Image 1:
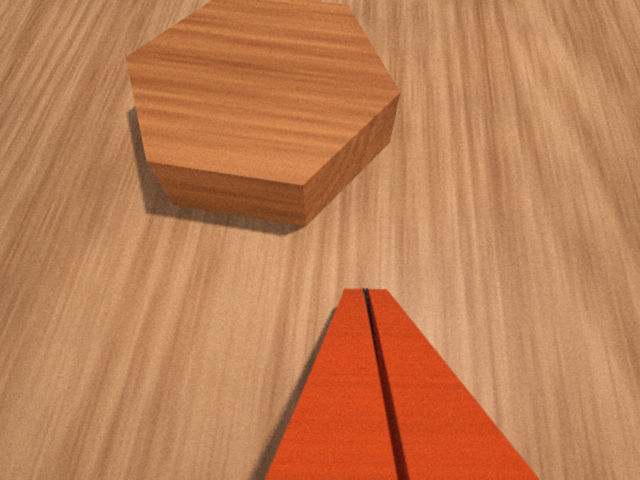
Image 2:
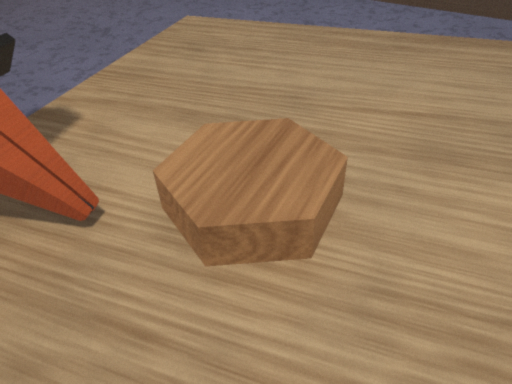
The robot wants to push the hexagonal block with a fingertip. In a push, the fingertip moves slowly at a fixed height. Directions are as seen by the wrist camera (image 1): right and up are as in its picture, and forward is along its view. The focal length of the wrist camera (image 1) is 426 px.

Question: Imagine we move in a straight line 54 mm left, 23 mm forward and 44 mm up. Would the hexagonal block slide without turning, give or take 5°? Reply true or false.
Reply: false

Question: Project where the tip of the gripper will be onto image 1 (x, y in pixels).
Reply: [191, 151]

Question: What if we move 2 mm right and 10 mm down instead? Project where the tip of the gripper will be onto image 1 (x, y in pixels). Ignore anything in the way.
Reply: [373, 333]

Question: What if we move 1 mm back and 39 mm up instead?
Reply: [364, 150]

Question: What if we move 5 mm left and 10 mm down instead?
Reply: [347, 331]
